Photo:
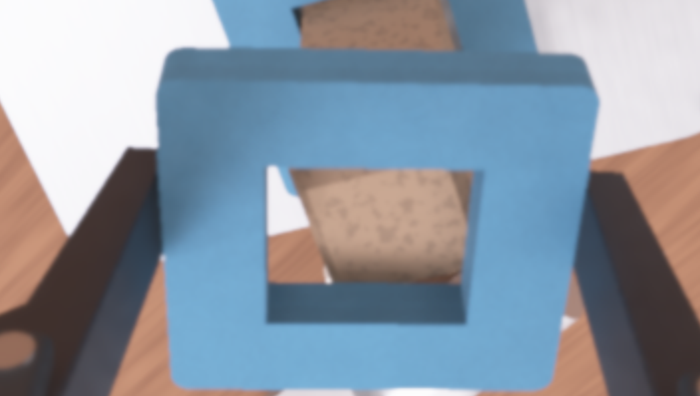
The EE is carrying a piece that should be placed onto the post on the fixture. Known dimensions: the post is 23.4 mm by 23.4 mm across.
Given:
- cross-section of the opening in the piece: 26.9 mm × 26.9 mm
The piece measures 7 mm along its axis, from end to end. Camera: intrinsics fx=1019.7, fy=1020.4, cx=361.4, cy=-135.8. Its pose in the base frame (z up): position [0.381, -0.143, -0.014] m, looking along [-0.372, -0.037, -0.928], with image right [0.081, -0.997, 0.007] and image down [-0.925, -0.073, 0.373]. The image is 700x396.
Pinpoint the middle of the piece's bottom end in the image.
(368, 210)
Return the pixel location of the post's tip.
(394, 228)
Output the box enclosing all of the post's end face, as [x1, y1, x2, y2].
[306, 156, 479, 296]
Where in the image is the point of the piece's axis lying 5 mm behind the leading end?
(370, 238)
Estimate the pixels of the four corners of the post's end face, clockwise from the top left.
(306, 190), (445, 156), (479, 266), (346, 296)
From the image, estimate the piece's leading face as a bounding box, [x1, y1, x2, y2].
[161, 44, 590, 348]
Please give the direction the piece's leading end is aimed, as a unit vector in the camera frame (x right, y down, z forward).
[-0.02, -0.43, 0.90]
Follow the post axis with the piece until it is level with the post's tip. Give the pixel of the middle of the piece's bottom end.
(368, 198)
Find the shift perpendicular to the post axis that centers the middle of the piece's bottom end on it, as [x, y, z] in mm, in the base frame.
[-4.9, -4.0, 0.0]
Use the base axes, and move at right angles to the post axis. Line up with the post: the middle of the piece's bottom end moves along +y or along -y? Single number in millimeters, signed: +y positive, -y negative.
-4.0
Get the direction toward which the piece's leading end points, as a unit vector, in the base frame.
[0.06, 0.02, -1.00]
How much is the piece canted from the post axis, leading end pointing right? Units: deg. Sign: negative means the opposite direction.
-1
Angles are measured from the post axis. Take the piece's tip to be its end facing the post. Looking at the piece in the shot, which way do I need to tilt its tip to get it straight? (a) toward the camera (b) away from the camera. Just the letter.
b
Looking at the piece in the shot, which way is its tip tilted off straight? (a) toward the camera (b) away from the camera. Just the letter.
a
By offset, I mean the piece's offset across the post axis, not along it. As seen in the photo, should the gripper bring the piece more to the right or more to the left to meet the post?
It should bring it more to the right.
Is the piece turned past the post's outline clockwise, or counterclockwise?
clockwise
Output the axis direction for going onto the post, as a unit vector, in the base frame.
[0.00, 0.00, -1.00]
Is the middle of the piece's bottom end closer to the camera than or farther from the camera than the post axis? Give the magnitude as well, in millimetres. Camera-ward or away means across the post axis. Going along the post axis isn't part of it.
5.4 mm closer
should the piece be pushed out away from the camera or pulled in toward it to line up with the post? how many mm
pushed out away from the camera, 5.4 mm
